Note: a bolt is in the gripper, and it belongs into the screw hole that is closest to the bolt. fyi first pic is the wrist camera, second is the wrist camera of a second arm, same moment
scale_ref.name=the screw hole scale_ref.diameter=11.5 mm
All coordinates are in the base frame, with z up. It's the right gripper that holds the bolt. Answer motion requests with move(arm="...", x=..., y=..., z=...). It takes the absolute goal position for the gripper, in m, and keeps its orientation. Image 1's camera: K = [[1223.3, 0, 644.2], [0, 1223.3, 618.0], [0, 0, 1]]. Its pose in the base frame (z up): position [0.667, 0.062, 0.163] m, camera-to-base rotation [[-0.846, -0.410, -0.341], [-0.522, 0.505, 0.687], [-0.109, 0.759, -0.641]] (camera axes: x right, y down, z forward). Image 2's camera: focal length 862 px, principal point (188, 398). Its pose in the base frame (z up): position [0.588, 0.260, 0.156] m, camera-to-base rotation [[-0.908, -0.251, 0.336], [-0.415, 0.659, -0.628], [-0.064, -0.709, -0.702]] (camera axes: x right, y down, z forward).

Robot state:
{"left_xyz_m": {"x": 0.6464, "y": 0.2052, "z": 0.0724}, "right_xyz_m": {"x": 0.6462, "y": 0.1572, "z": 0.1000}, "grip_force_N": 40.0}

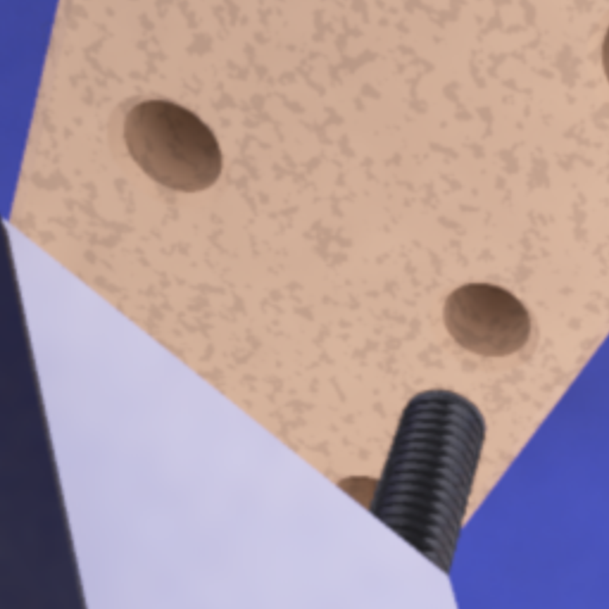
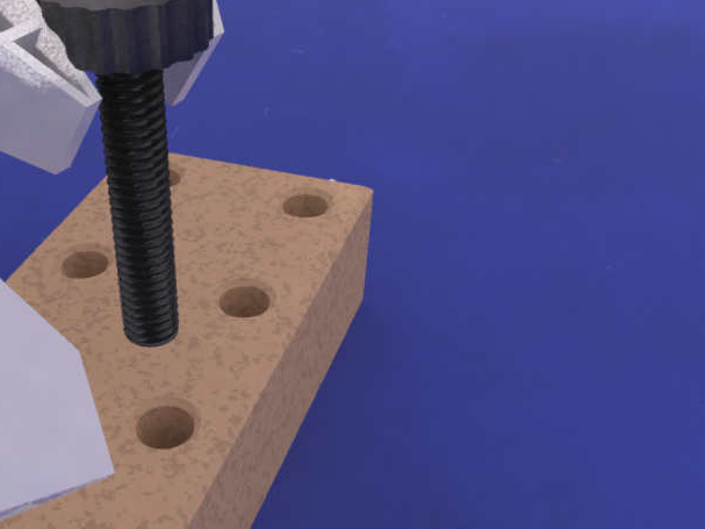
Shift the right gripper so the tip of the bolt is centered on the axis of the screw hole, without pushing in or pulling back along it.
move(arm="right", x=0.6448, y=0.1590, z=0.1000)
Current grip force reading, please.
40.0 N
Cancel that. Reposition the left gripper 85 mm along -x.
move(arm="left", x=0.5614, y=0.2052, z=0.0724)
